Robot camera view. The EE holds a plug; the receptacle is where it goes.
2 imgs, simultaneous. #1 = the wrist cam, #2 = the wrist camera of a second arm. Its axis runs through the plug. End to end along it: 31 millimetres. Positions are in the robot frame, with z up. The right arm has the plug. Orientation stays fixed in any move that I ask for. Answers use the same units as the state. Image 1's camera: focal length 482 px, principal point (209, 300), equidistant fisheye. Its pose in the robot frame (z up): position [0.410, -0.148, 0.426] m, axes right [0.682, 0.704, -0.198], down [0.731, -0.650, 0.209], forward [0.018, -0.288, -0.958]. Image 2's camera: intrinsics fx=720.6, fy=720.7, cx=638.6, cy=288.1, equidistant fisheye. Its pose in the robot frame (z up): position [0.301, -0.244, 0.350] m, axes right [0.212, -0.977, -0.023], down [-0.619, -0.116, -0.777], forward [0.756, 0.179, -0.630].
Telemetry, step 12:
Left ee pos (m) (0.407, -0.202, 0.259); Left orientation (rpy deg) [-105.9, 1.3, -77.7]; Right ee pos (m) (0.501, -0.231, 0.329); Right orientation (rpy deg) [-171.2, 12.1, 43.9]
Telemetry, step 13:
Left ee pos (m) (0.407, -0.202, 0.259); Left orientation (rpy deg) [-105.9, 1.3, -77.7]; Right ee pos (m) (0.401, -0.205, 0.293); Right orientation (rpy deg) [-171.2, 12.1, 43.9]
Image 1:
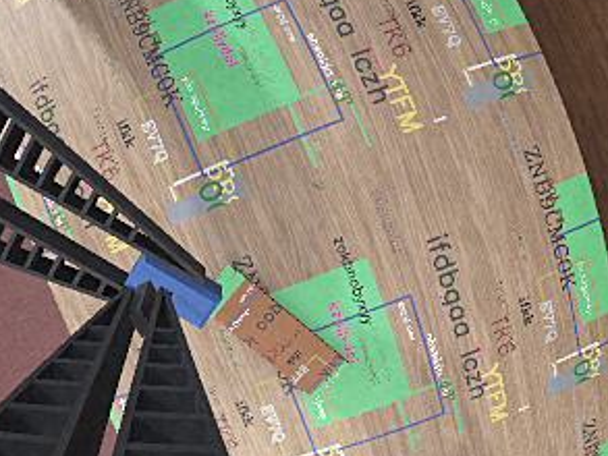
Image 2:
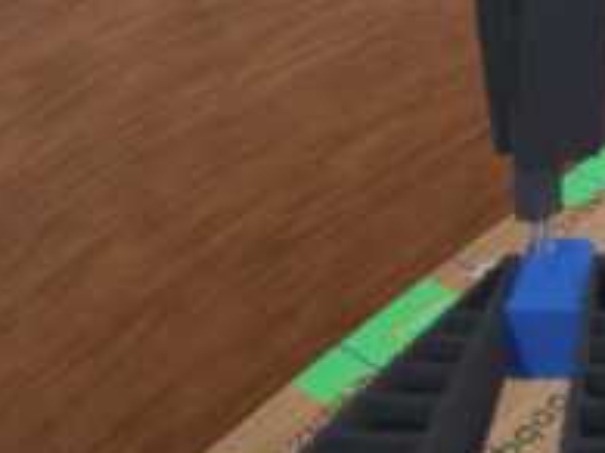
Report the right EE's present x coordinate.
0.401 m
